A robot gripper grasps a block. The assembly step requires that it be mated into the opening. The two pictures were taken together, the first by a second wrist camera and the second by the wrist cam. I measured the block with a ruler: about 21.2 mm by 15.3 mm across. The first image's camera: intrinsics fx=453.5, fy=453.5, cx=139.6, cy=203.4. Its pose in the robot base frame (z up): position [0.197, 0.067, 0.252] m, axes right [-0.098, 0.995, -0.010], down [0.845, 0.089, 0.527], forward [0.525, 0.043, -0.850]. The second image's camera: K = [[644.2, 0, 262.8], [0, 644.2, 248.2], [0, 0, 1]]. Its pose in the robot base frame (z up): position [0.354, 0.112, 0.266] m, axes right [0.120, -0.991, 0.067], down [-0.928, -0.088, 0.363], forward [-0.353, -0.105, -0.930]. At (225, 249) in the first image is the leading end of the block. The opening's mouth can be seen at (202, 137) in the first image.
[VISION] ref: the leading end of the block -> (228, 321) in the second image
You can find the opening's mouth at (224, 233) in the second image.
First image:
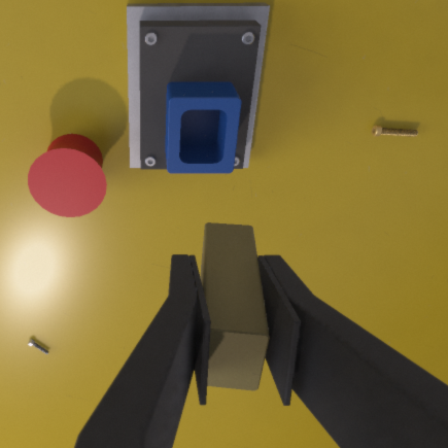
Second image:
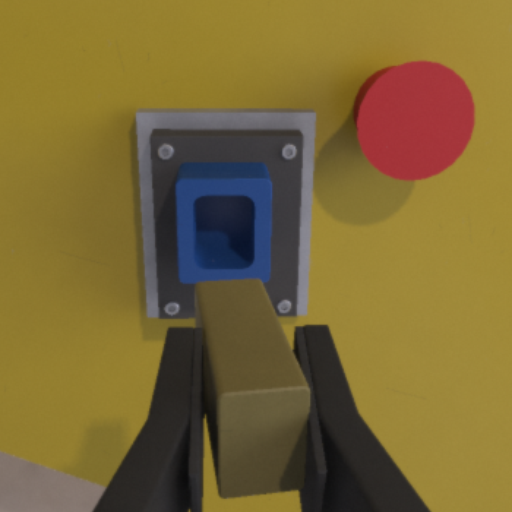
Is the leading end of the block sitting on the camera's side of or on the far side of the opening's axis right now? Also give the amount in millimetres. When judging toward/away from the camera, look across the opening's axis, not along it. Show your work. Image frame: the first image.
The first image: tip at (225, 249), opening at (202, 137)
The second image: tip at (228, 321), opening at (224, 233)
Let g be the gap along the axis, d the offset away from the first image's camera, and s the offset to the right in the first image
s ≈ -2.0 mm
In the first image it looks 37.5 mm out along the axis: 0.41 g + 0.91 d + 0.01 s = 37.5
In the second image it looks 20.4 mm out along the axis: 0.34 g - 0.91 d + 0.25 s = 20.4
Solving: g = 77.9 mm, d = 6.1 mm
=> 6.1 mm to the far side
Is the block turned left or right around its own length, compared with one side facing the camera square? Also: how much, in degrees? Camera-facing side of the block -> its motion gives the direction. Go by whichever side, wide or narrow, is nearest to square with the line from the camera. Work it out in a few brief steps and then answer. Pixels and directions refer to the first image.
Across its tip, its midline runs from (202, 248) to (249, 251)
Square to the camera, that would run from (202, 250) to (249, 248)
So it's rolled about 8° right
=> 8° right
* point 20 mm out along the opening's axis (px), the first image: (207, 156)
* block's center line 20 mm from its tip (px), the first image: (228, 291)
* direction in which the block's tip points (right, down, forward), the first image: [0.12, -0.53, 0.84]
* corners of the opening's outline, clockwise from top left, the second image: (192, 195), (255, 195), (254, 268), (194, 269)
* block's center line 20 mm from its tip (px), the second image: (241, 366)
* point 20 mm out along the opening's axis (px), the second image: (224, 254)
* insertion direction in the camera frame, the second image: [-0.07, -0.36, 0.93]
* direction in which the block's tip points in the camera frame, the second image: [-0.18, -0.35, 0.92]
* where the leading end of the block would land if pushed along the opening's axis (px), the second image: (224, 215)
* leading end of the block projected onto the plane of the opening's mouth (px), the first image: (201, 149)
